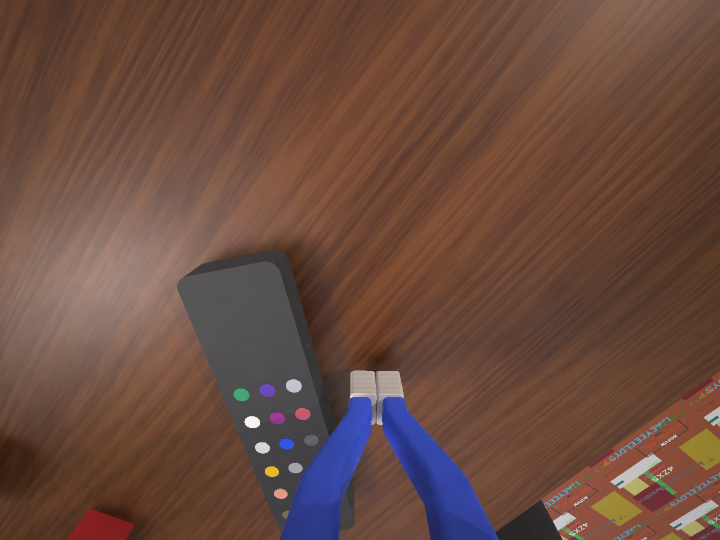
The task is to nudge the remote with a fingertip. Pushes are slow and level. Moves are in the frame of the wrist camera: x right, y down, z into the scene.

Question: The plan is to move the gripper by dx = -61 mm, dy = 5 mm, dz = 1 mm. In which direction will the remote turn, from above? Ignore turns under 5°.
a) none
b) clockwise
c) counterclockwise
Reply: c
